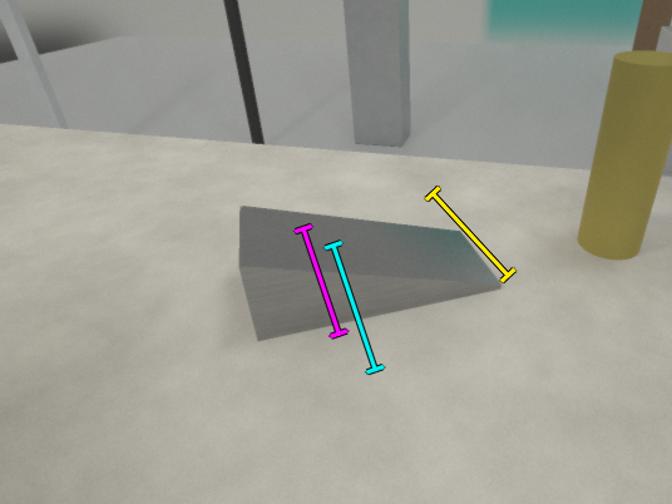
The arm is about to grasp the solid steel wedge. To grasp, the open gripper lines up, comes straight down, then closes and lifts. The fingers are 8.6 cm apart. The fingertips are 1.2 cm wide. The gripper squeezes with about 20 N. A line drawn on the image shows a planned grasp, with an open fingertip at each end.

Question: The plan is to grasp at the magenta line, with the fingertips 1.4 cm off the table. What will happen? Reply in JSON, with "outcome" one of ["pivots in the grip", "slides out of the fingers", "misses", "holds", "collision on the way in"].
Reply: {"outcome": "holds"}
